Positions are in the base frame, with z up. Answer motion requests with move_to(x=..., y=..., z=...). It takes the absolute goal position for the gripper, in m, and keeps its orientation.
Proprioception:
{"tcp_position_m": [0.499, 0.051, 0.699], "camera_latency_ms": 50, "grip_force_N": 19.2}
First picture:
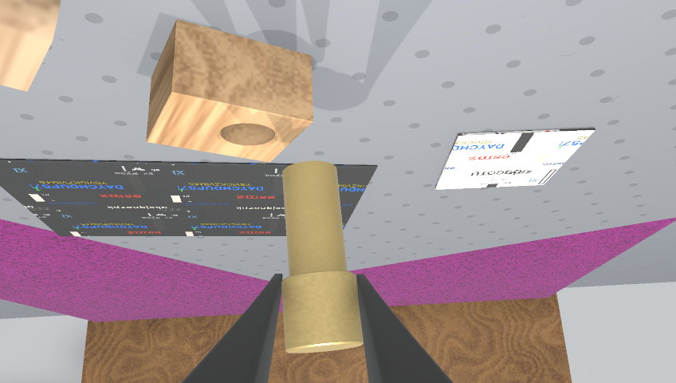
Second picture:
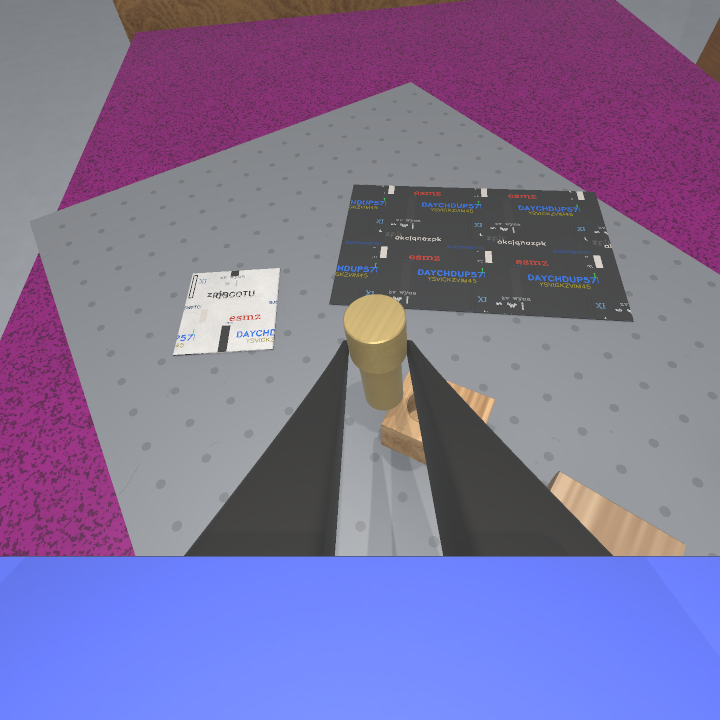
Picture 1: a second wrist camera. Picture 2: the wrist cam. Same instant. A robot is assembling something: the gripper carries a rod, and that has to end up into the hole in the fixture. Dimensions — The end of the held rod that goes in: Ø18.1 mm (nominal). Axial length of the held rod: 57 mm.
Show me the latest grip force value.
19.2 N
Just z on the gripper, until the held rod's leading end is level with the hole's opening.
move_to(x=0.499, y=0.051, z=0.686)
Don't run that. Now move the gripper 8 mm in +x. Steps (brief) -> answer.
Now at [0.499, 0.051, 0.699]
Move by [0.008, 0.000, 0.000]
x: 0.499 + 0.008 = 0.507
y: 0.051 + 0.000 = 0.051
z: 0.699 + 0.000 = 0.699
=> move_to(x=0.507, y=0.051, z=0.699)
